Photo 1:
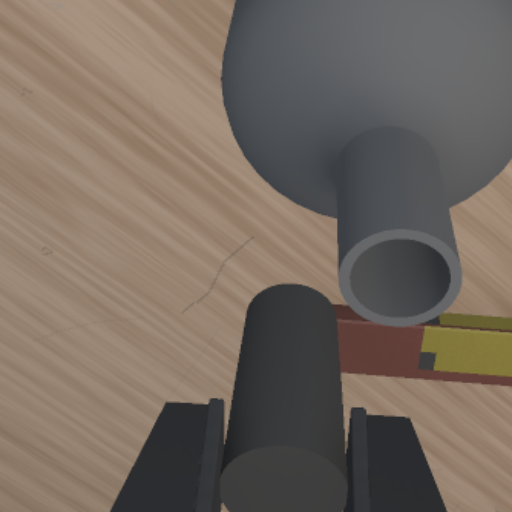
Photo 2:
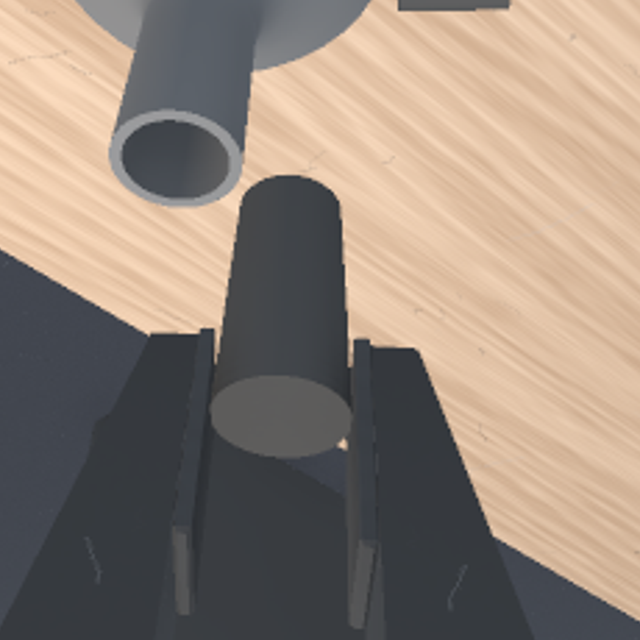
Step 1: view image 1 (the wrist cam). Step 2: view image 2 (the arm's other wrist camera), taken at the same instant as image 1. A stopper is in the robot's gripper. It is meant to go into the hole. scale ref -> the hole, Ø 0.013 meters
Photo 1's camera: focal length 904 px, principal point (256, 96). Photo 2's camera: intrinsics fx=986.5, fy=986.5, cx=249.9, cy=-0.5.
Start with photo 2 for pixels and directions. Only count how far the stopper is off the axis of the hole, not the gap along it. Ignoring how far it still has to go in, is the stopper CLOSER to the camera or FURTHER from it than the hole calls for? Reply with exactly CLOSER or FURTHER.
CLOSER

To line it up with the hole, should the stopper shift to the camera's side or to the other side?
the other side

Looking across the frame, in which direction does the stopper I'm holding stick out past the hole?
To the right.

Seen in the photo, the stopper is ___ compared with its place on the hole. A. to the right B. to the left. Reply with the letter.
A

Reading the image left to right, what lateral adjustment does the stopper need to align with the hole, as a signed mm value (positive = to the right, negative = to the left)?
-13.7 mm
